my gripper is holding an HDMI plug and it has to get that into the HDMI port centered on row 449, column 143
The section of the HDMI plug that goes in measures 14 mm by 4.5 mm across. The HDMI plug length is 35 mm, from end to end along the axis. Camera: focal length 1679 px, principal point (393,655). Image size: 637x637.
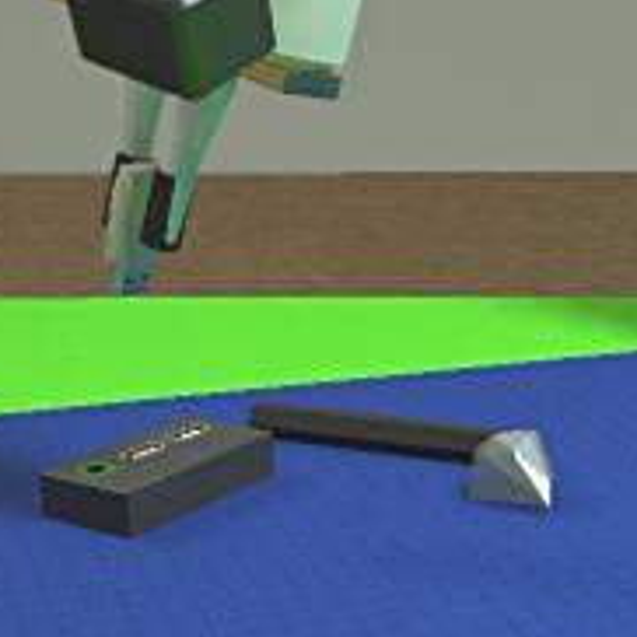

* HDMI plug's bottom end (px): (129,290)
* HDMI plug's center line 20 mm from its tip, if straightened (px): (124,217)
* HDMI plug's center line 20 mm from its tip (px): (138,220)
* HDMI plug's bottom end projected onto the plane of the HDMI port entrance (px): (142,465)
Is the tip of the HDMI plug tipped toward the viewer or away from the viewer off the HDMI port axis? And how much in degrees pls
8 deg away
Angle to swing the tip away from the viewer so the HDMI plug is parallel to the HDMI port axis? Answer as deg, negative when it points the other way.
-8
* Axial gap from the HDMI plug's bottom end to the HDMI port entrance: 50.7 mm
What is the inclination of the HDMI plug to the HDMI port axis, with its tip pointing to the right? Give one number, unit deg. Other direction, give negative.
-11
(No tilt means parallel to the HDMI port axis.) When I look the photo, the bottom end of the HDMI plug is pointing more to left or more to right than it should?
left
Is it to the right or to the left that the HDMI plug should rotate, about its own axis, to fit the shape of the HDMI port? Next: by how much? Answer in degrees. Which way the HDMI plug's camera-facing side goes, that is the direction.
Hard to tell from this view: somewhere between 11 deg left and 21 deg right. A closer look or another angle would help.
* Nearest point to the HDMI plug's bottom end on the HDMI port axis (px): (131,279)
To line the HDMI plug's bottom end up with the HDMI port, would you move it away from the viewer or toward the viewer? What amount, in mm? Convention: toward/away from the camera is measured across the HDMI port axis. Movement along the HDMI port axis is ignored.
Hard to tell from this view: probably between 8.0 mm away and 23.0 mm away. A closer look or another angle would help.
